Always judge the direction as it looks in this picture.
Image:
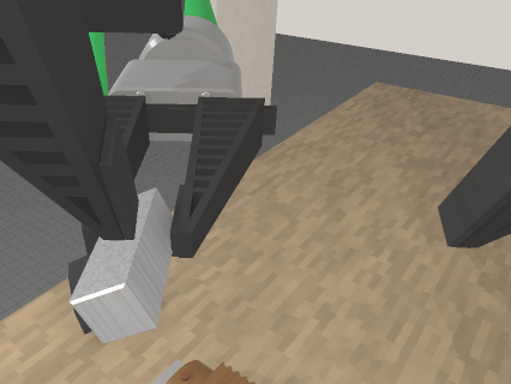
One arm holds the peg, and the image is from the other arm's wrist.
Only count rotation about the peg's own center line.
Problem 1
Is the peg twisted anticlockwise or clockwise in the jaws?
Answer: Anticlockwise
